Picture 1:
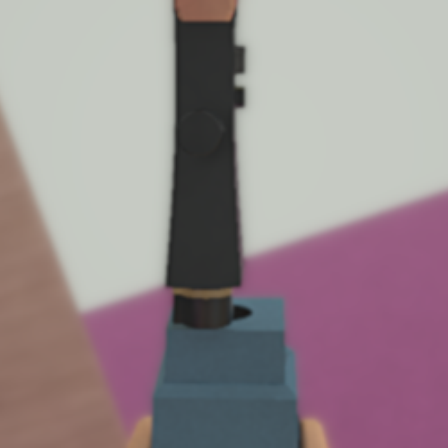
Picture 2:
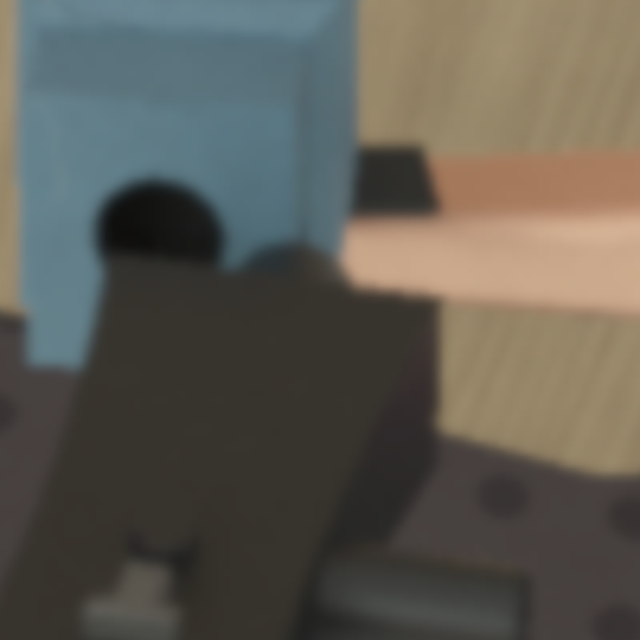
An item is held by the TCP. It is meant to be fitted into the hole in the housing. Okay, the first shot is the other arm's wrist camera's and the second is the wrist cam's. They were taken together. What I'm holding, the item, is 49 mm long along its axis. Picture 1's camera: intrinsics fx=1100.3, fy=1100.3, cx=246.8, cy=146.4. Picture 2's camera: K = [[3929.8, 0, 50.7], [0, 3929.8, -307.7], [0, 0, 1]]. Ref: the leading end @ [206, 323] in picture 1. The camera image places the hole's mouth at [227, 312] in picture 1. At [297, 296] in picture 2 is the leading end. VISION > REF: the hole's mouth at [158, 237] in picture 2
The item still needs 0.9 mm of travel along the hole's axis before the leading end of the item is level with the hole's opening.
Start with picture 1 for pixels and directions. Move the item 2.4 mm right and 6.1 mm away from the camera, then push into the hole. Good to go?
No. Swing the item's rear end 7.2° towards the camera, pivoting on its leading end. Then make that move, and slide it straight in.
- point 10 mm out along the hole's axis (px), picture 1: [227, 231]
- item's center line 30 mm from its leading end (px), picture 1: [206, 57]
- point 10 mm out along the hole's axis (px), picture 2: [133, 353]
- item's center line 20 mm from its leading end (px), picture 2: [197, 546]
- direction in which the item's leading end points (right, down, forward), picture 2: [0.26, -0.36, 0.90]
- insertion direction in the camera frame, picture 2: [0.13, -0.36, 0.92]
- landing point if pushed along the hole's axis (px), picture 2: [299, 286]
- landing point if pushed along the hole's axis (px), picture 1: [206, 330]
